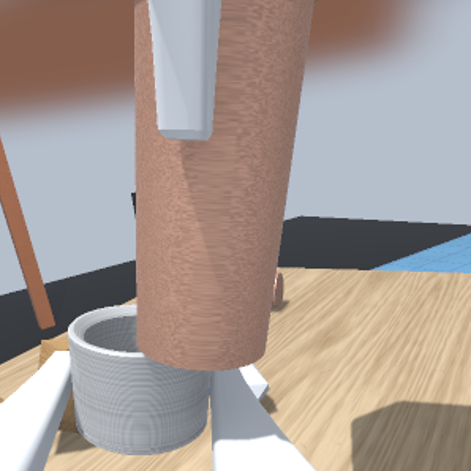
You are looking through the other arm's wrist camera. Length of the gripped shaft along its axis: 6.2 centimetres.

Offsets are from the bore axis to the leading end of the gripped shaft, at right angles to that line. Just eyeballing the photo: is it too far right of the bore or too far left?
It's too far right.
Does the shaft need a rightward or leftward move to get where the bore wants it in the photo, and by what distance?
Leftward, 12.3 mm
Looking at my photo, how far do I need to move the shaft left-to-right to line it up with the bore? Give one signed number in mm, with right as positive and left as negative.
-12.3 mm
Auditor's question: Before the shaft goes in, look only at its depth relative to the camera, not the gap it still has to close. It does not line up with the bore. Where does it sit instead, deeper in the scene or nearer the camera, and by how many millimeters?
Nearer the camera, 15.3 mm
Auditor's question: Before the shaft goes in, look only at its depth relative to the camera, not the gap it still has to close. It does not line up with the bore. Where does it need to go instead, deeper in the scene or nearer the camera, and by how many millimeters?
Deeper in the scene, 15.3 mm
